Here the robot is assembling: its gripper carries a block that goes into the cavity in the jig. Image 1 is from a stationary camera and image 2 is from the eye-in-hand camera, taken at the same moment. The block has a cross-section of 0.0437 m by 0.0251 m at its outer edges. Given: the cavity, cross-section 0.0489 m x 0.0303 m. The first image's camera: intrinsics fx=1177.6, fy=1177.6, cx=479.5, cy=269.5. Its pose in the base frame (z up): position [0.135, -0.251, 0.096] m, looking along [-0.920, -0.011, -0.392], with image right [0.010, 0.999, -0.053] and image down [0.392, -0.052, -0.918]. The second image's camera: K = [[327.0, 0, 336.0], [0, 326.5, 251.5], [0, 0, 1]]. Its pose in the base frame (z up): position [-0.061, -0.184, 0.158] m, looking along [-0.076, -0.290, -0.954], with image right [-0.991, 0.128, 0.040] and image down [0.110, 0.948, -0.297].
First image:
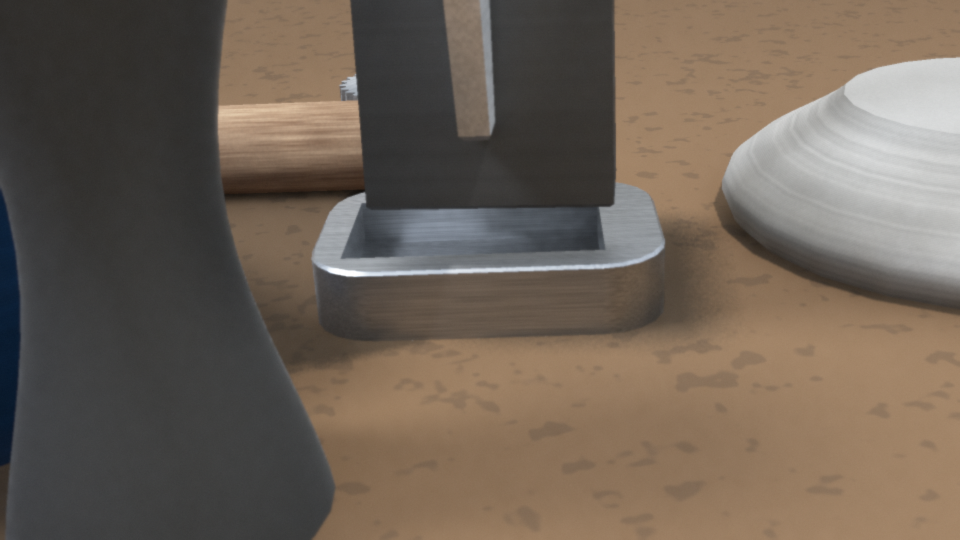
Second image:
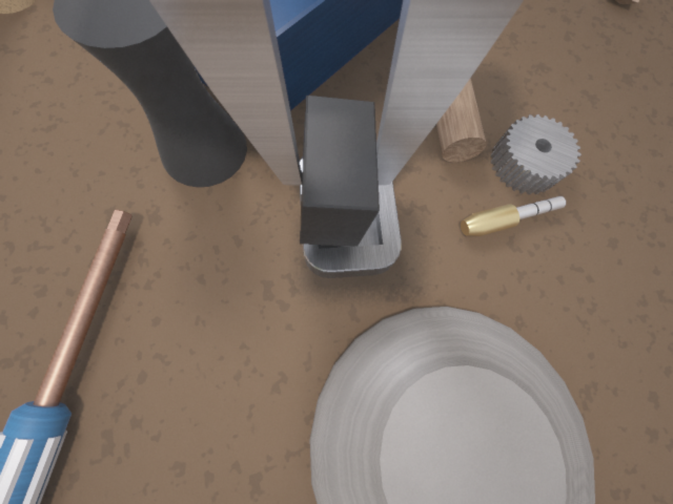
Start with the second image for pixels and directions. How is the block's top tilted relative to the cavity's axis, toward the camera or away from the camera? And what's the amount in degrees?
1° away

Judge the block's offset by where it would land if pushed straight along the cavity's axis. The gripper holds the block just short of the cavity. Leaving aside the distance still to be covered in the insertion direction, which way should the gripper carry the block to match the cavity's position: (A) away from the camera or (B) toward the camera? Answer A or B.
A

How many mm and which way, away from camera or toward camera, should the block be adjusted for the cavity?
6.3 mm away from the camera.

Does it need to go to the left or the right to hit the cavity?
right

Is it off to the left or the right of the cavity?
left

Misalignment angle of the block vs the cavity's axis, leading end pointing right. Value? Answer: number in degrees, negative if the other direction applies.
-5

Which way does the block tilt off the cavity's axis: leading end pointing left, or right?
left

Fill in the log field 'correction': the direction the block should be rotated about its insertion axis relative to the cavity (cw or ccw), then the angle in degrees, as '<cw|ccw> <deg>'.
ccw 5
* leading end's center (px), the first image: [496, 192]
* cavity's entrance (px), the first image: [475, 224]
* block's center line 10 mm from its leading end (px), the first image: [494, 138]
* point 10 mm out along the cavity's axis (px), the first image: [472, 176]
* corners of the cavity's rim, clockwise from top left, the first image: [361, 202], [596, 194], [605, 249], [340, 258]
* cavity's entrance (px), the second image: [346, 199]
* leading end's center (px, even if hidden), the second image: [329, 200]
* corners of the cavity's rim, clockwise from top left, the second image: [312, 157], [371, 154], [383, 244], [318, 248]
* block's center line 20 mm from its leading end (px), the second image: [334, 177]
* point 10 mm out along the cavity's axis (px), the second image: [347, 189]
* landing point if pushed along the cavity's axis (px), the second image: [328, 209]
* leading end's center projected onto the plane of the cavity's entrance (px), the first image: [499, 241]

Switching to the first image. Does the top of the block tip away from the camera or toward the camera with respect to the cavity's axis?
away

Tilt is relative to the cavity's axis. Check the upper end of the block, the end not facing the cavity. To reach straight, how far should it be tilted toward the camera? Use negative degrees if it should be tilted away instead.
5°
